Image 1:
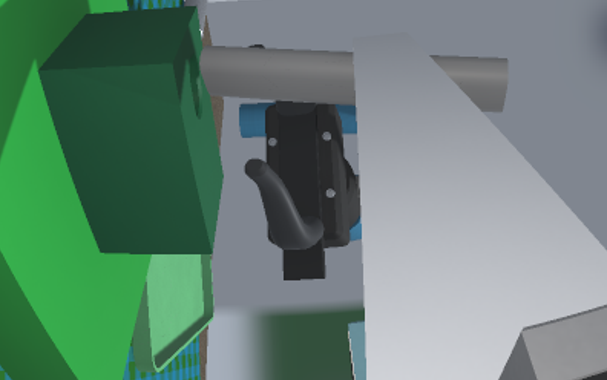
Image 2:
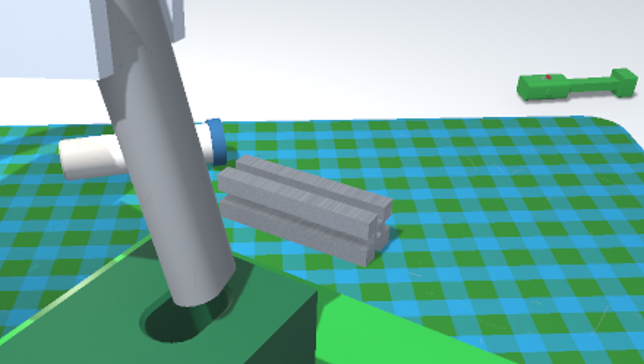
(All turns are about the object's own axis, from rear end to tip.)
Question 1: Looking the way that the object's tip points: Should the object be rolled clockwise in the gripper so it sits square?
yes
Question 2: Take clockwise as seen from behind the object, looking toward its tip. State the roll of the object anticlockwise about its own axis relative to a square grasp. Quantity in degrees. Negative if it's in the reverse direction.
9
